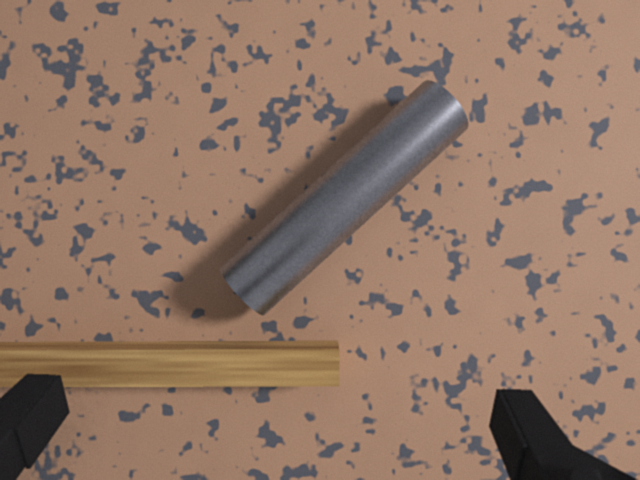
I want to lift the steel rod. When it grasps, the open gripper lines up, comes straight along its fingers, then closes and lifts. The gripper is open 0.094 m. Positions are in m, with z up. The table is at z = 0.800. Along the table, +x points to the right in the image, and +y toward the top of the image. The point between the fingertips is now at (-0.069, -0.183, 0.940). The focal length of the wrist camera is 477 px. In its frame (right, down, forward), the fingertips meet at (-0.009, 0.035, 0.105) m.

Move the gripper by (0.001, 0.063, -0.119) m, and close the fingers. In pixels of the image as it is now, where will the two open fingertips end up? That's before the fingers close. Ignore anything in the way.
(208, 187) and (406, 192)

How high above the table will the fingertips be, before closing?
0.021 m

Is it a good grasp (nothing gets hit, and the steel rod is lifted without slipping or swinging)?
No.
